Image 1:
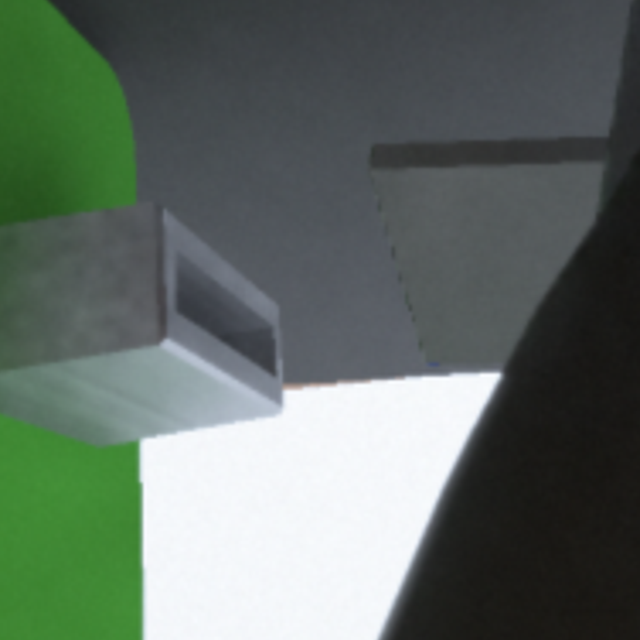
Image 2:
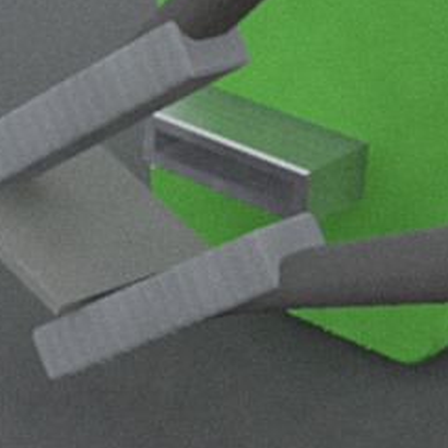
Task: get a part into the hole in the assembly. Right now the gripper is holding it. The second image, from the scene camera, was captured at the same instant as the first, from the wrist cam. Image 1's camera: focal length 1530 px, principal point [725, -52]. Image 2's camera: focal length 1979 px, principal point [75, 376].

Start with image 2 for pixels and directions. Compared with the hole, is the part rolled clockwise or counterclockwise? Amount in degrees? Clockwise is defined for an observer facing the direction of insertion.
Clockwise, 22°
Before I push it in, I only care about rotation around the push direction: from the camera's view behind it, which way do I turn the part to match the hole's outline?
Counterclockwise
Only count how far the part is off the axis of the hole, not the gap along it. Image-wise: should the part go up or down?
Up
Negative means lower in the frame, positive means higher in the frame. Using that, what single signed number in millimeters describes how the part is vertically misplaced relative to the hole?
-0.7 mm
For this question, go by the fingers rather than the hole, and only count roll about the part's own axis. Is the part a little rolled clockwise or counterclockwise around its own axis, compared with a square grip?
Counterclockwise
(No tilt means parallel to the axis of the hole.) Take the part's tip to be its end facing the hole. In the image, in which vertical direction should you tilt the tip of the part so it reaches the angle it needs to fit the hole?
Up
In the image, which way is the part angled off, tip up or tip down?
Tip down
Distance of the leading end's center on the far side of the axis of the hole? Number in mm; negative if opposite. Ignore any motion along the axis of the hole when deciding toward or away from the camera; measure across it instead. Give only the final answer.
+3.4
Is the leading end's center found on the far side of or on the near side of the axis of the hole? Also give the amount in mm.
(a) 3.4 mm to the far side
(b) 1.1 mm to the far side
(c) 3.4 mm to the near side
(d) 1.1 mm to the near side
a
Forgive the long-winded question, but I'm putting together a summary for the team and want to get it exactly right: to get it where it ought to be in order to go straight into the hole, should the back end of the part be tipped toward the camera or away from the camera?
Away
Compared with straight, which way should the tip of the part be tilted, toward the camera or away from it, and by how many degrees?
Toward the camera, 7°
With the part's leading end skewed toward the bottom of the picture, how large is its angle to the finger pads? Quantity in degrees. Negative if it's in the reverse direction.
0
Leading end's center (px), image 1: [399, 262]
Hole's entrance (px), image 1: [231, 320]
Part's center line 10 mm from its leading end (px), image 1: [541, 258]
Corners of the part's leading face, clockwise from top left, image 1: [371, 144], [427, 341], [424, 365], [366, 169]
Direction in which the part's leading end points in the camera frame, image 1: [-1.00, 0.03, -0.01]
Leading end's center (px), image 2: [155, 202]
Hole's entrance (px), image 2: [221, 167]
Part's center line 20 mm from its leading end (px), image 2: [61, 231]
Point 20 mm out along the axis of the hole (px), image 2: [125, 211]
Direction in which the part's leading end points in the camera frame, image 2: [0.66, -0.26, 0.71]
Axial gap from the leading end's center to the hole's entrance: 11.2 mm
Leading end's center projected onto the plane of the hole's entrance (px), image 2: [208, 178]
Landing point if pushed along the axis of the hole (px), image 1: [238, 289]
